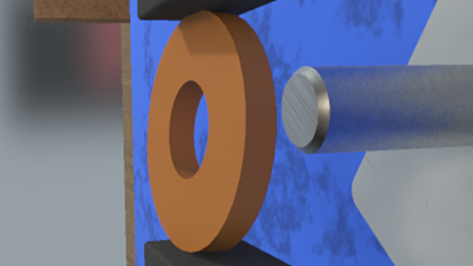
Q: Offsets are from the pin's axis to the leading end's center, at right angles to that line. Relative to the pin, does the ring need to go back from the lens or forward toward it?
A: Back from the lens, 4 mm.
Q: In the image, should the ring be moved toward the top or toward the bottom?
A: Top
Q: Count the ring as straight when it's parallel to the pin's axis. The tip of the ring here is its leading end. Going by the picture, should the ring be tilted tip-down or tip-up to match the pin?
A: tip-up
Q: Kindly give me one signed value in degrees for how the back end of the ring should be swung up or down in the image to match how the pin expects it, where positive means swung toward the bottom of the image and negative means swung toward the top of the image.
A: +5°
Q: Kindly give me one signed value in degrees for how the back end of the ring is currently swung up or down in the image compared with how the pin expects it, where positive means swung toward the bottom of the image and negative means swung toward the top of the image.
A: -5°
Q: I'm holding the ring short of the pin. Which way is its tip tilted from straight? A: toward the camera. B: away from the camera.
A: B
